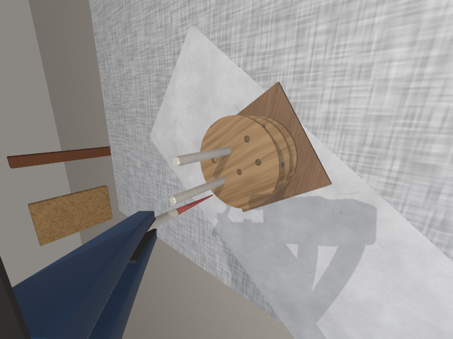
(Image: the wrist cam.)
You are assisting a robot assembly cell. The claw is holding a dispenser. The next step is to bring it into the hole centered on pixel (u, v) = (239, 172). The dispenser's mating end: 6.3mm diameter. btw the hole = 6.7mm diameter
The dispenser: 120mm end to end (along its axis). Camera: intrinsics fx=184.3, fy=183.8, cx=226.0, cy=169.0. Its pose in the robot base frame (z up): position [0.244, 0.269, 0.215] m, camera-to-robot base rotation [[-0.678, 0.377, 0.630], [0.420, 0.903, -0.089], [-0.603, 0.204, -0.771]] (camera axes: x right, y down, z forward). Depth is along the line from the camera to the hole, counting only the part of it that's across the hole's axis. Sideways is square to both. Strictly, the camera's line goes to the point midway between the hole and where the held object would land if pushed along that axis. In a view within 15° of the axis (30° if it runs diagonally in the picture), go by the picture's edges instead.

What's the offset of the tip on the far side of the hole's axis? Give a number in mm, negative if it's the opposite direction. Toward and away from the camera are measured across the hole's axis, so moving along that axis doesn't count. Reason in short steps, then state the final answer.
Tip at [212, 194], hole at [239, 172]
Gap along the axis ≈ 11.1 mm
Pushed straight in, it lands at [219, 192]
Its miss has a component of 26.5 px further from the camera
Scale that way ≈ 0.69 px/mm
Offset = 26.5 / 0.69 = 38.4 mm
Answer: +38.4
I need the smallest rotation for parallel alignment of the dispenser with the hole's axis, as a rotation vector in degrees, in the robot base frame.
[0, 0, 0]
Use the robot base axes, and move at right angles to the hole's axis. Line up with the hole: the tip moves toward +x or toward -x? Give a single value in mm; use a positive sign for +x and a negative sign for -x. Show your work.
Move toward the bottom of the picture ≈ -11.3 mm, along [0.03, 1.00, 0.00]
Move further from the camera ≈ -38.5 mm, along [1.00, -0.03, 0.00]
x: -11.3 × 0.03 + -38.5 × 1.0 = -38.8 mm
Answer: -38.8
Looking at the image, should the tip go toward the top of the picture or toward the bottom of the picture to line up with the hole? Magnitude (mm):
11.3 mm up
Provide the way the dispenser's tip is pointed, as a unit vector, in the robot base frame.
[0.00, 0.00, -1.00]
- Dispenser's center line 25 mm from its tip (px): [196, 202]
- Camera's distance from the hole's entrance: 19.3 cm
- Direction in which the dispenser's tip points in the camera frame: [0.60, -0.21, 0.77]
